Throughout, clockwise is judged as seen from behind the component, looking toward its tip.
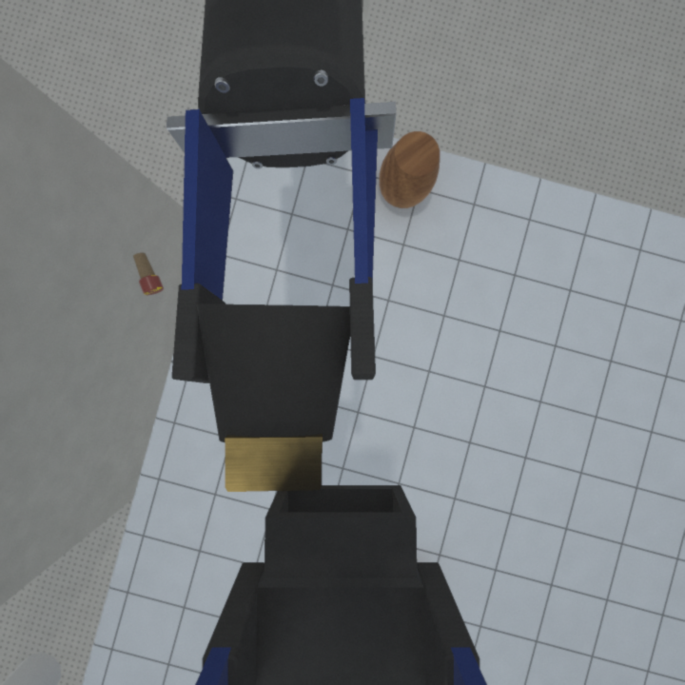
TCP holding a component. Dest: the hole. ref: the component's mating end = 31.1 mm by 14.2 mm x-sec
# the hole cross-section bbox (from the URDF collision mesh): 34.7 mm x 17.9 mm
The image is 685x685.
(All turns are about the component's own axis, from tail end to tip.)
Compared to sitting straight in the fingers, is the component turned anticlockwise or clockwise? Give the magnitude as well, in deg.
Anticlockwise, 7.6 deg
